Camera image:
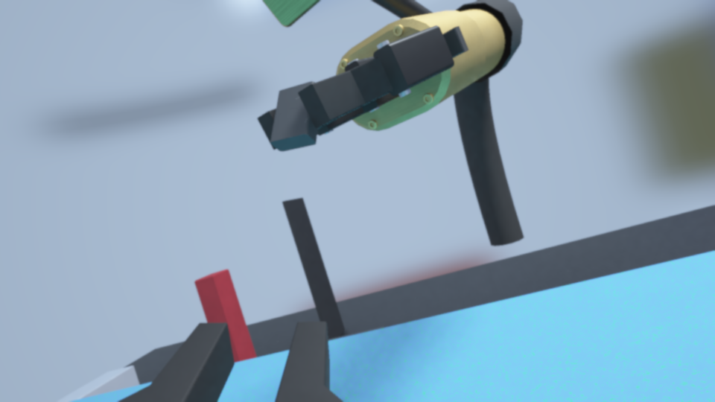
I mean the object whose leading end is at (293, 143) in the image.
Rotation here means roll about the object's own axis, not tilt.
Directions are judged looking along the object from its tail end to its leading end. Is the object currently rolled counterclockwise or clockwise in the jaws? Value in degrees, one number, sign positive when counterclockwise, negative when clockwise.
17
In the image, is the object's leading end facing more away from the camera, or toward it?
Toward
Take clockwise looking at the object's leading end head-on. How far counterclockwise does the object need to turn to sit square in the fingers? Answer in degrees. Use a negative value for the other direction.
17
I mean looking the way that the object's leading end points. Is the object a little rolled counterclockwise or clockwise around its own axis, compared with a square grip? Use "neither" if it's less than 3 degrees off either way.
Counterclockwise
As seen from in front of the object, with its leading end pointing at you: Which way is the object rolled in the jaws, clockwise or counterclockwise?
Clockwise
